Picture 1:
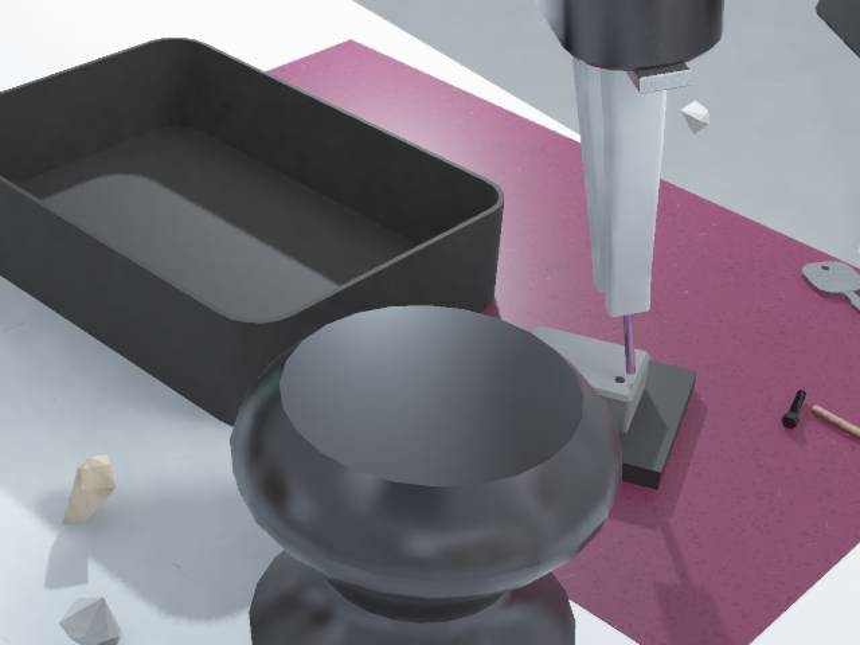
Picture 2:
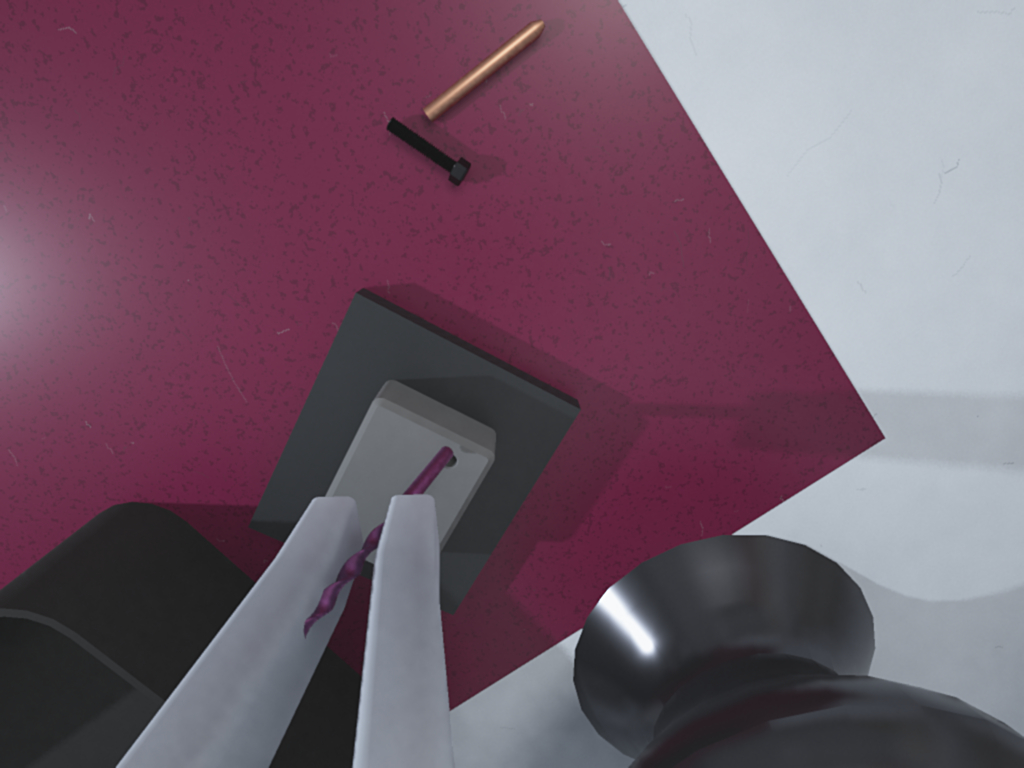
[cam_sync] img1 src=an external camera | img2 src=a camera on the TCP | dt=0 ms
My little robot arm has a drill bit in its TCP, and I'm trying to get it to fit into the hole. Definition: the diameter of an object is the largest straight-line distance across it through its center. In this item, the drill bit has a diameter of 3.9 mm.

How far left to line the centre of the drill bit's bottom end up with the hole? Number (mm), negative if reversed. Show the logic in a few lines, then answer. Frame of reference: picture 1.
Leading end at (630, 373), hole at (619, 379)
Gap along the axis ≈ 2.9 mm
Pushed straight in, it lands at (629, 378)
Its miss has a component of 9.8 px right
Scale that way ≈ 2.48 px/mm
Offset = 9.8 / 2.48 = 4.0 mm
So: 4.0
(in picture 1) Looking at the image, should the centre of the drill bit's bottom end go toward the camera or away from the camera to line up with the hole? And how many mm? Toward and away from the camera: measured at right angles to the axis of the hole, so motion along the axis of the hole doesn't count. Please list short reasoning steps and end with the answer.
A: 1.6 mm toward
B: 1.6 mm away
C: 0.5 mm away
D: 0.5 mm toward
Picture 1: leading end at (630, 373), hole at (619, 379)
Picture 2: leading end at (447, 451), hole at (449, 461)
Let g be the gap along the axis, d the offset away from picture 1's camera, and s the offset to the right in picture 1
s ≈ 4.0 mm
In picture 1 it looks 3.3 mm out along the axis: 0.82 g + 0.57 d = 3.3
In picture 2 it looks -1.1 mm across the axis (right is positive): -0.99 d + 0.12 s = -1.1
Solving: g = 2.9 mm, d = 1.6 mm
So: A
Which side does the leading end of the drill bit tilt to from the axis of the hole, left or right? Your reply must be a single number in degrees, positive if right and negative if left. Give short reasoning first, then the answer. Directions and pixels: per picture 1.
Leading end at (630, 373)
20 mm back along its center line: (628, 326)
If it were straight, that would be at (637, 332)
The difference has a component of 9.9 px left
At about 2.52 px/mm, that's 9.9 / 2.52 = 3.9 mm
Its rear end leans asin(3.9 / 20) = 11° that way, so its leading end points right
So: 11
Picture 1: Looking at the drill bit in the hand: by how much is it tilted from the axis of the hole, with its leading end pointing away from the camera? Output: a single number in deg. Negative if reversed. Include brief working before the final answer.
If it were straight, the drill bit would be seen about 55° from end-on
It's seen about 70° from end-on
Its rear end leans 70 - 55 = 15° away from the camera, so its leading end points toward the camera
So: -15
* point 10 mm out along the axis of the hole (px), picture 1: (623, 359)
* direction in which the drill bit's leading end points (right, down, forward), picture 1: [0.08, 0.95, 0.30]
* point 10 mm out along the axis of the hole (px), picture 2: (445, 477)
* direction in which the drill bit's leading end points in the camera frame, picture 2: [0.28, -0.40, 0.87]
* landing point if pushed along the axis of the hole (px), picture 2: (448, 447)
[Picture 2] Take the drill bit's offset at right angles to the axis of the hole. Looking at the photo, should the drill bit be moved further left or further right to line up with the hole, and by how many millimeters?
Further right, 1.2 mm
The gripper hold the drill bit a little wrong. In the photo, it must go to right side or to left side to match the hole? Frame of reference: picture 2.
Right side
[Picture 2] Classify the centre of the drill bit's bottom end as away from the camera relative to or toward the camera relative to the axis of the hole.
toward
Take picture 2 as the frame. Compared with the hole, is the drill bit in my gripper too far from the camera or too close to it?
It's too close to the camera.
